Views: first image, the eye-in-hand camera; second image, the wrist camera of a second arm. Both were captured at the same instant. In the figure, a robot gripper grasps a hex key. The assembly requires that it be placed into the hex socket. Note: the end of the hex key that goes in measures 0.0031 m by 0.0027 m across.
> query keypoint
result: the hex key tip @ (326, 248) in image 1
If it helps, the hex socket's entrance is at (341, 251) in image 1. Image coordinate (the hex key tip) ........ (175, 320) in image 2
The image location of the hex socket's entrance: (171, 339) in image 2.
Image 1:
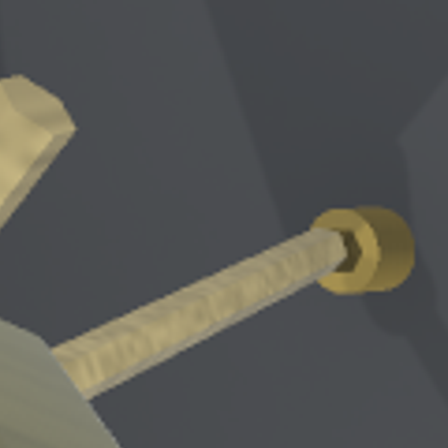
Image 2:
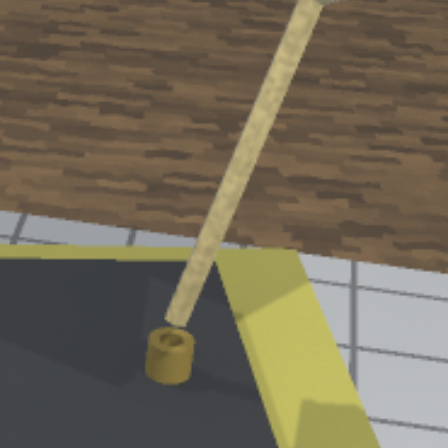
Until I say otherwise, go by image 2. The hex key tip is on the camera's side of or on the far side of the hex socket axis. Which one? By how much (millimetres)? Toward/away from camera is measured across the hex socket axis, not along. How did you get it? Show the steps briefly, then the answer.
Image 2: tip at (175, 320), hex socket at (171, 339)
Image 1: tip at (326, 248), hex socket at (341, 251)
Let g be the gap along the axis, d the offset away from image 2's camera, and s the offset to the right in image 2
s ≈ 0.1 mm
In image 2 it looks 2.4 mm out along the axis: 0.84 g + 0.53 d = 2.4
In image 1 it looks 1.0 mm out along the axis: 0.54 g - 0.63 d - 0.56 s = 1.0
Solving: g = 2.5 mm, d = 0.5 mm
Answer: Far side, 0.5 mm
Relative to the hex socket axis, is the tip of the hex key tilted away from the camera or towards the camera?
Towards
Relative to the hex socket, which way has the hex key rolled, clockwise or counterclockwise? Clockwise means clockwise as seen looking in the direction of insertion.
Clockwise
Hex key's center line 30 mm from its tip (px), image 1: (127, 346)
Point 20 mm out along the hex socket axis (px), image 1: (160, 262)
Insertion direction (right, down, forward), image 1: [0.71, 0.07, 0.70]
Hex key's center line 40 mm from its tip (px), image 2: (297, 33)
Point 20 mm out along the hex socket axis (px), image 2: (189, 197)
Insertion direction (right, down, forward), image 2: [-0.10, 0.87, 0.49]
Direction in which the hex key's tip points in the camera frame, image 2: [-0.34, 0.83, 0.44]
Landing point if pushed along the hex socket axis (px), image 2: (173, 337)
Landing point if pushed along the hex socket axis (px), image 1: (346, 247)
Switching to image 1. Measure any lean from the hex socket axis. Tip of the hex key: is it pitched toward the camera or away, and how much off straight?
Away, 11°
